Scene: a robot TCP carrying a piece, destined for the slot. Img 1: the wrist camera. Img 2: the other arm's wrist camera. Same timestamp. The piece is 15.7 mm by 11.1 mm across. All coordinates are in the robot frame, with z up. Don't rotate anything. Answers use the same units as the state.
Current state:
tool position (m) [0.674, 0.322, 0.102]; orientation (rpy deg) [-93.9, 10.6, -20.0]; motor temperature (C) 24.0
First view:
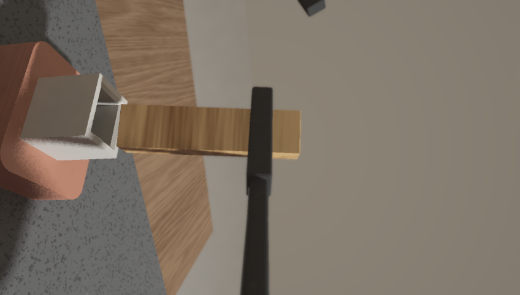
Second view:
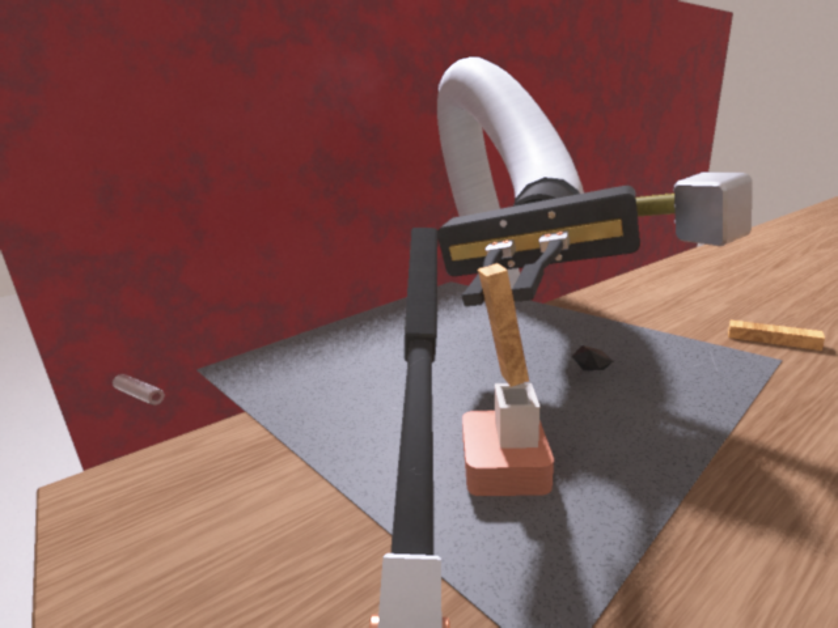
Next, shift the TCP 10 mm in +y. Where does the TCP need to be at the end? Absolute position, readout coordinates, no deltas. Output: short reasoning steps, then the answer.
Now at [0.674, 0.322, 0.102]
Move by [0.000, 0.010, 0.000]
x: 0.674 + 0.000 = 0.674
y: 0.322 + 0.010 = 0.332
z: 0.102 + 0.000 = 0.102
So: [0.674, 0.332, 0.102]
